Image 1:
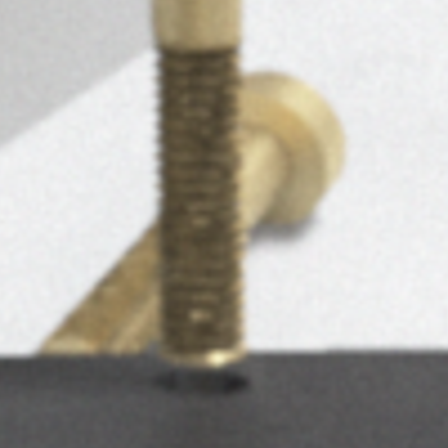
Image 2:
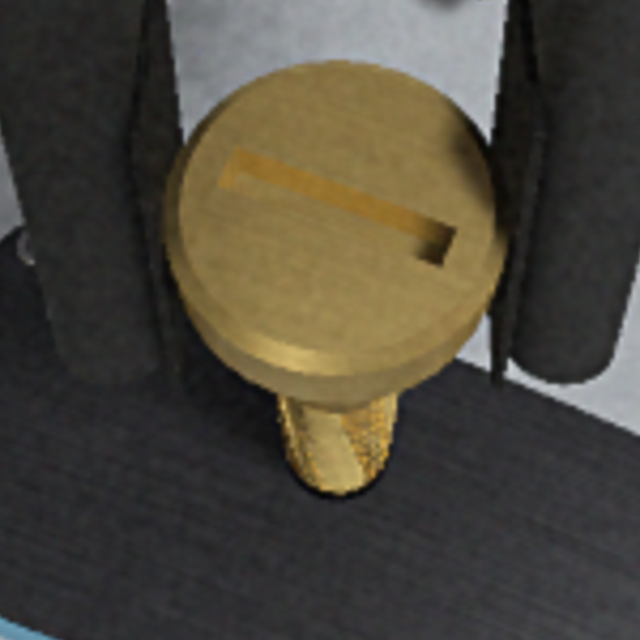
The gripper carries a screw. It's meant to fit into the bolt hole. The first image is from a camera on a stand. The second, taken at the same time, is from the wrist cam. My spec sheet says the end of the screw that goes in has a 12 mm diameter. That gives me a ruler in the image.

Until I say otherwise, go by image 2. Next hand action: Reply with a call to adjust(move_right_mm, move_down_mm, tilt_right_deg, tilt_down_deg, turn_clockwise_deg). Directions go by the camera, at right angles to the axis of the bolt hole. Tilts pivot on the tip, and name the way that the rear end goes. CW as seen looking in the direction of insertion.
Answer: adjust(0.0, 0.0, 0, 0, 0)
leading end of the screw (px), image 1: [201, 353]
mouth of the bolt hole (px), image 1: [202, 383]
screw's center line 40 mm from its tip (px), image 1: [197, 36]
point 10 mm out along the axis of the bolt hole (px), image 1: [201, 304]
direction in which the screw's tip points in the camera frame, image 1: [0.01, 1.00, 0.03]
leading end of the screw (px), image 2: [337, 442]
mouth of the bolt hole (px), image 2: [337, 448]
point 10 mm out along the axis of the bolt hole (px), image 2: [337, 430]
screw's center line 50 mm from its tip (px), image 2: [337, 319]
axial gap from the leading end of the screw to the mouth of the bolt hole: 4 mm
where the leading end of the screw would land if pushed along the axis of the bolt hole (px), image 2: [337, 449]
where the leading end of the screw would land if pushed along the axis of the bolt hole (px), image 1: [202, 383]
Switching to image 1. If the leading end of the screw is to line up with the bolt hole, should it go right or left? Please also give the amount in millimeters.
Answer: 0 mm
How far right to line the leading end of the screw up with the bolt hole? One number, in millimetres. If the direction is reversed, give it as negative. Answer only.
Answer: 0
